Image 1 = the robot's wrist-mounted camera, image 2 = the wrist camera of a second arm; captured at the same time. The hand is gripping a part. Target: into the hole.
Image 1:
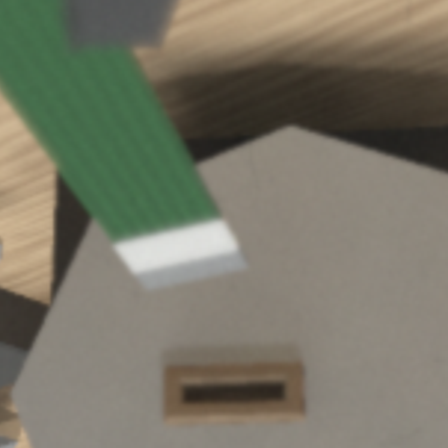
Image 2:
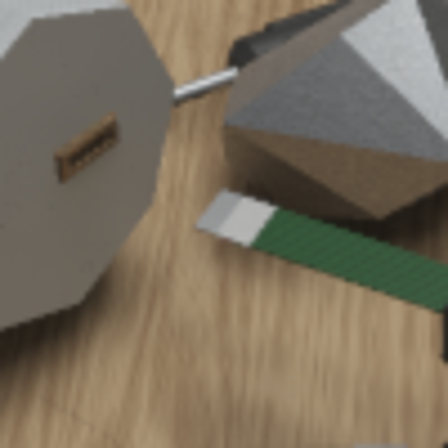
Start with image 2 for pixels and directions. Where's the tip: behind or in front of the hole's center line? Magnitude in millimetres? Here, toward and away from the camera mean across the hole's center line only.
behind, 3.1 mm
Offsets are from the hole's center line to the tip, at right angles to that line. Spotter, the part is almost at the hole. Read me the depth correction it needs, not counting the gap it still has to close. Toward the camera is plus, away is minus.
+3.1 mm
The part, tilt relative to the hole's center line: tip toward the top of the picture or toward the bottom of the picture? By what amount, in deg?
down, 6°
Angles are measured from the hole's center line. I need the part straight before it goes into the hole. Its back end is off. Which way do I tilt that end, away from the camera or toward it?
Toward the camera.
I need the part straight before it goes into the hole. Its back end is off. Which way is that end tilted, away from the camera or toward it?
Away from the camera.
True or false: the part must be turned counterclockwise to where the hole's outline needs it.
False
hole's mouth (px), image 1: [233, 390]
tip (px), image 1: [196, 274]
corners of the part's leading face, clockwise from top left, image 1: [146, 281], [246, 259], [248, 267], [147, 290]
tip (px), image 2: [208, 209]
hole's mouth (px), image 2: [91, 148]
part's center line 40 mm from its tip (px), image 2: [436, 286]
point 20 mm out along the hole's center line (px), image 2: [182, 191]
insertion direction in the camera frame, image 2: [-0.75, -0.42, 0.51]
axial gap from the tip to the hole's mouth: 24.0 mm
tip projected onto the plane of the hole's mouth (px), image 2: [99, 157]
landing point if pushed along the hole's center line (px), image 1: [217, 364]
